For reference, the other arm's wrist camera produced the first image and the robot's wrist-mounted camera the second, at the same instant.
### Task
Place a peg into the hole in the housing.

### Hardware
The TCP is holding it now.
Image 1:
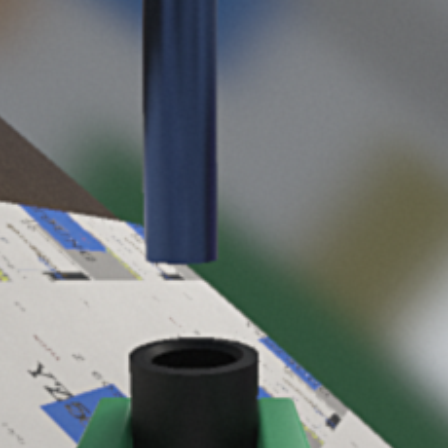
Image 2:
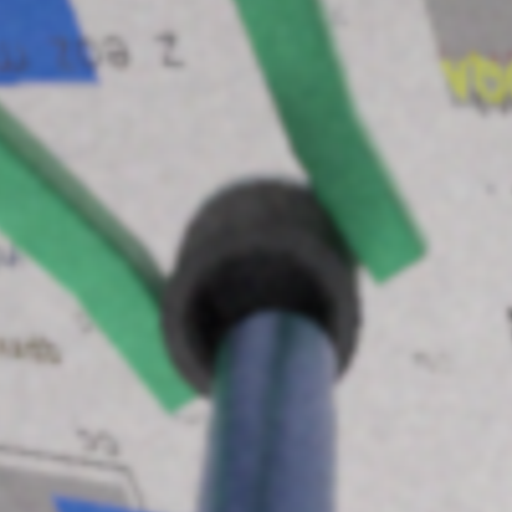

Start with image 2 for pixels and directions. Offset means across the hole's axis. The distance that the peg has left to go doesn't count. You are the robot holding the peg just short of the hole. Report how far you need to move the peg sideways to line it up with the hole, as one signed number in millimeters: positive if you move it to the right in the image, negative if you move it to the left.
-3.0 mm
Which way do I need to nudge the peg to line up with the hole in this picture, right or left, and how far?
Left, 3.0 mm
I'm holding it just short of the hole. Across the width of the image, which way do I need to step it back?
To the left.
